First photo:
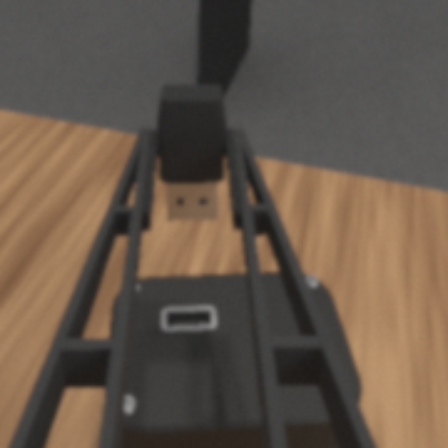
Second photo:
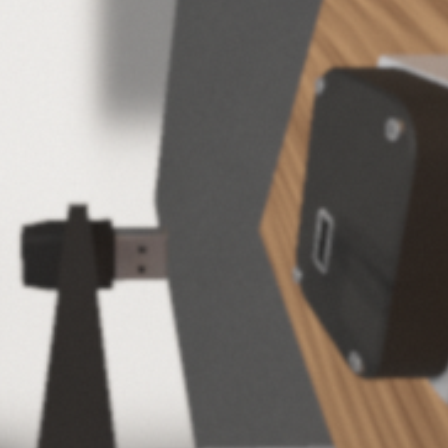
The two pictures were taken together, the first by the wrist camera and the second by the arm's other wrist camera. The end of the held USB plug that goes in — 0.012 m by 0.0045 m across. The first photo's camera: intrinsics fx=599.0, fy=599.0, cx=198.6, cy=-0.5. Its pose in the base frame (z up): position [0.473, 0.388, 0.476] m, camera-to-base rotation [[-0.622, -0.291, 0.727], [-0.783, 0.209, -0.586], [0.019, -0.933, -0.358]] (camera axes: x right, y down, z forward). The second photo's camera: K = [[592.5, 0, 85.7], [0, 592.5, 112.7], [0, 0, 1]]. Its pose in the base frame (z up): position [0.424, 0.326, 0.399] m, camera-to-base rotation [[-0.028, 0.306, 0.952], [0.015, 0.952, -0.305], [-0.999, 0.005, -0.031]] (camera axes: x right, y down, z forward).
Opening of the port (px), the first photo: [188, 318]
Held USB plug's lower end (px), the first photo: [191, 215]
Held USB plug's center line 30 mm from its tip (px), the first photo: [191, 104]
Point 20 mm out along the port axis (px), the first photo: [189, 260]
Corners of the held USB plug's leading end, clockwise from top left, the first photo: [167, 208], [216, 208], [217, 221], [166, 221]
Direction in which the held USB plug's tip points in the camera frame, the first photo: [0.00, 0.94, 0.34]
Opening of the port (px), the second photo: [322, 240]
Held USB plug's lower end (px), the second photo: [165, 253]
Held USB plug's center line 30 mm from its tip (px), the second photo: [35, 255]
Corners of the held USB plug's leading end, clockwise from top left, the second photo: [165, 225], [168, 235], [166, 281], [163, 269]
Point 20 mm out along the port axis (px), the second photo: [240, 241]
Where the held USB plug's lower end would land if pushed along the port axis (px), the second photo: [331, 251]
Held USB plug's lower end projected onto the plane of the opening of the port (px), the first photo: [189, 333]
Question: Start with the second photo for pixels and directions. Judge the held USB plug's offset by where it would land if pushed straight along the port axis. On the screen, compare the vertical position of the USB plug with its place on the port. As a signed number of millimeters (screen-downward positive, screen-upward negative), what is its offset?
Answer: +2 mm
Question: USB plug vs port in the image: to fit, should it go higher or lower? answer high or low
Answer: high
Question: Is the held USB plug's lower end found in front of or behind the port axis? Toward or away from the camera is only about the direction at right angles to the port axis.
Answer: In front
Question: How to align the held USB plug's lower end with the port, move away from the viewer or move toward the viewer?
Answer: Away
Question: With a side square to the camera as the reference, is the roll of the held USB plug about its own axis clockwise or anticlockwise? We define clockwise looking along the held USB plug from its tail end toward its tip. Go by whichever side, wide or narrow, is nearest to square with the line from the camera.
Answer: Clockwise
